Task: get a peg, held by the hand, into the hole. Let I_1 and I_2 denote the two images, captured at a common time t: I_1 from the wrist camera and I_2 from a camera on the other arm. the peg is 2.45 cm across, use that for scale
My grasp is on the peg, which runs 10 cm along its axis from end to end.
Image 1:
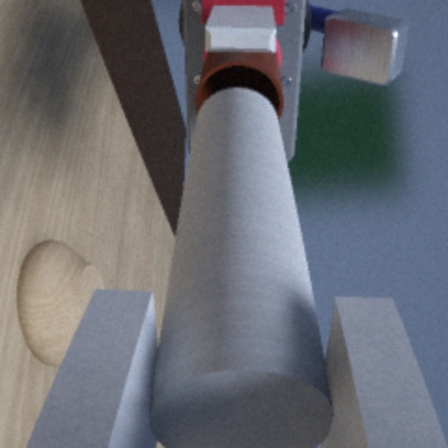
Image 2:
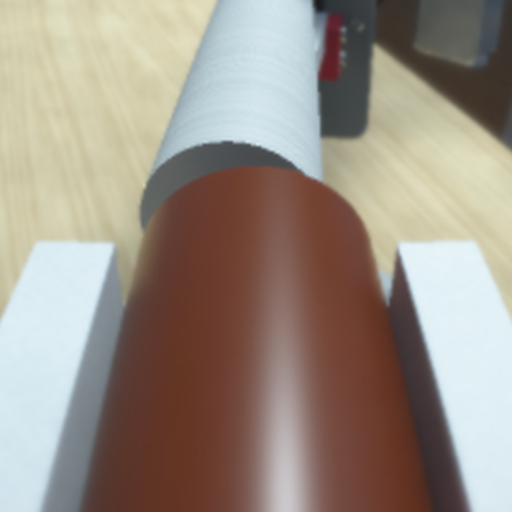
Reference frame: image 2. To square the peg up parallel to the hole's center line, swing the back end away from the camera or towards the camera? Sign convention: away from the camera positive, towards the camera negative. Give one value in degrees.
2

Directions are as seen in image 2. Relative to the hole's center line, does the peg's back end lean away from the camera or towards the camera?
towards

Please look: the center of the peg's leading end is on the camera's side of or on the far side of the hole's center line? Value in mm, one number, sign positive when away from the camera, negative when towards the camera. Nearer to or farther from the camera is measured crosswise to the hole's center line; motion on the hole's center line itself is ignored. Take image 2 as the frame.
0.3

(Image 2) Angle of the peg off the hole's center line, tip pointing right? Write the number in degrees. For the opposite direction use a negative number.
-3
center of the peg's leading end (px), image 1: (237, 126)
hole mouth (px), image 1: (239, 103)
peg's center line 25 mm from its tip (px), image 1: (237, 164)
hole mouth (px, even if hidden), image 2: (256, 270)
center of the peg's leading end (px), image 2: (231, 223)
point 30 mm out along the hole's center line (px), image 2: (256, 154)
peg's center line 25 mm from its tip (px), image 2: (245, 134)
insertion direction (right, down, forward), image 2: [0.00, 0.49, -0.87]
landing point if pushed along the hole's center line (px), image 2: (228, 271)
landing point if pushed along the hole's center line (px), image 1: (238, 112)

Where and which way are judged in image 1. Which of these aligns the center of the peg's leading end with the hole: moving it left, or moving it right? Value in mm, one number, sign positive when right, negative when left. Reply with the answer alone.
0.0
